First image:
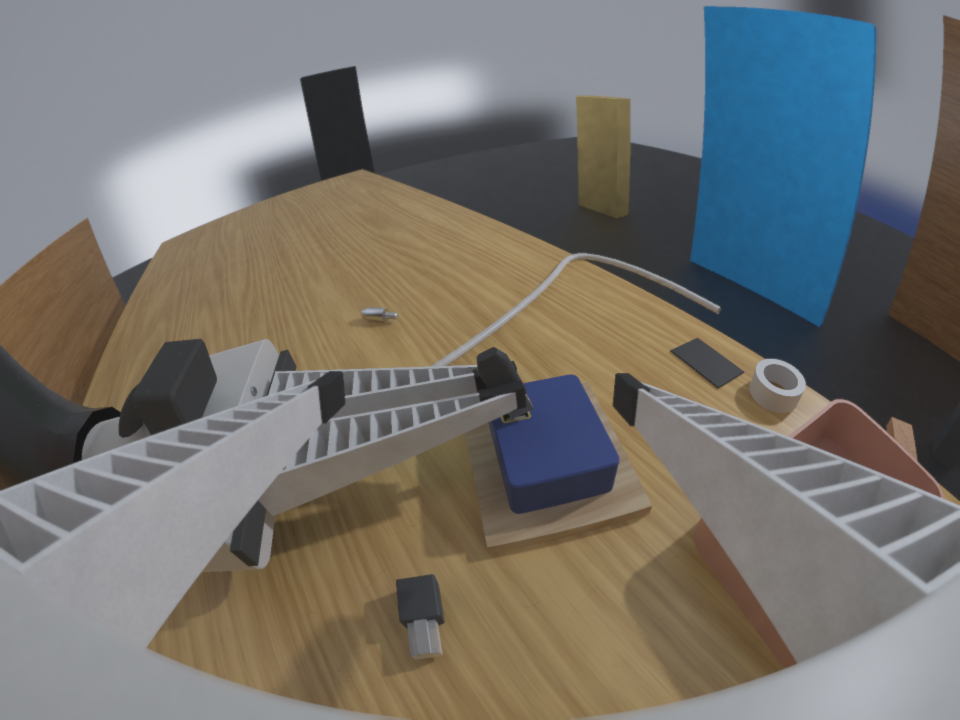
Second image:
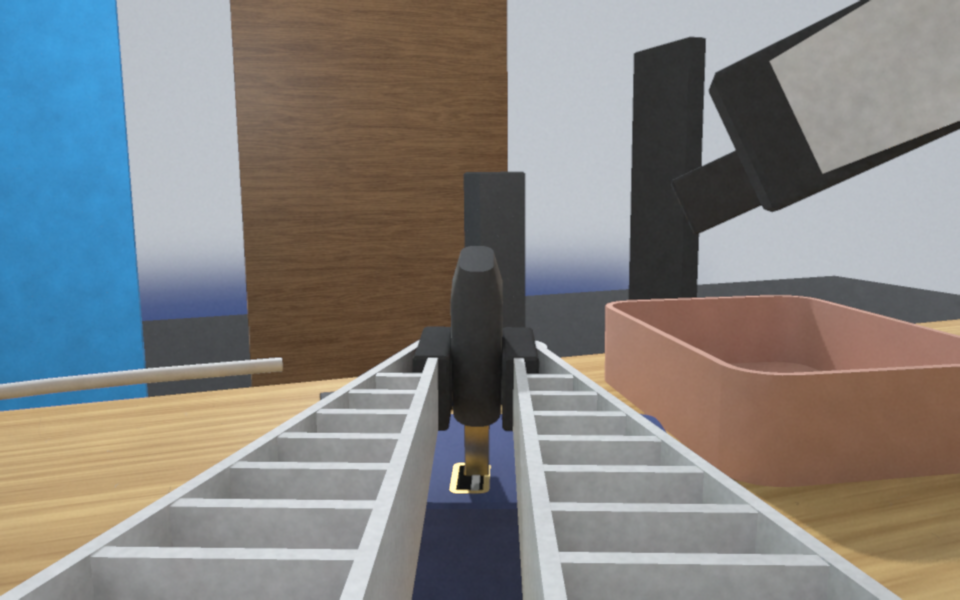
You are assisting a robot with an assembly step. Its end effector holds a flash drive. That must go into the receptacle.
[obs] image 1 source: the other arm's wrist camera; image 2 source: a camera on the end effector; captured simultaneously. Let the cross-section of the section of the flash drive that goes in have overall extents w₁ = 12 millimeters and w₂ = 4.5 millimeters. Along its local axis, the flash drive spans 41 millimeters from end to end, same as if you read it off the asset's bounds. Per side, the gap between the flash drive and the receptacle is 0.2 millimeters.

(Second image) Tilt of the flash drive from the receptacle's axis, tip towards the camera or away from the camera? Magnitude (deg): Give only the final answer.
20 degrees away

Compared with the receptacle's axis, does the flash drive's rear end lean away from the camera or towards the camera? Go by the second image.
towards

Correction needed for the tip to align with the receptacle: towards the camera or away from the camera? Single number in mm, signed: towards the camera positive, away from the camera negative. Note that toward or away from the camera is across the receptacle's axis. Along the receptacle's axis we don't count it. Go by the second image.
+2.8
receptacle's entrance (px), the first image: (515, 415)
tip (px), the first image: (521, 411)
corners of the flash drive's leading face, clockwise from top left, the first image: (509, 413), (531, 403), (534, 409), (511, 419)
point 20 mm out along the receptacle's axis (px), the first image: (513, 385)
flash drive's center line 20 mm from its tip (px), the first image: (505, 385)
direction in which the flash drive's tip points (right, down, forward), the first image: [0.42, 0.67, 0.61]
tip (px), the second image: (477, 454)
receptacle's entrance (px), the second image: (470, 477)
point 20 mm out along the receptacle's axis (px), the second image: (469, 372)
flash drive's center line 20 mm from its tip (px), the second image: (477, 366)
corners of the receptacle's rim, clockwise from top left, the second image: (459, 465), (485, 465), (483, 490), (455, 490)
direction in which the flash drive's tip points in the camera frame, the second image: [0.00, 0.87, 0.49]
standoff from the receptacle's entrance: 3.4 mm
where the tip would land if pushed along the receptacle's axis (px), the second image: (477, 471)
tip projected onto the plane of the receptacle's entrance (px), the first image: (521, 416)

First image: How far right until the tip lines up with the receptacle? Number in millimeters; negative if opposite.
-3.1

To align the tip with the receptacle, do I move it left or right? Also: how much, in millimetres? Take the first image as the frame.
3.1 mm left

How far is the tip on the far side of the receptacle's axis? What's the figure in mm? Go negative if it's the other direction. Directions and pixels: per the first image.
-0.6
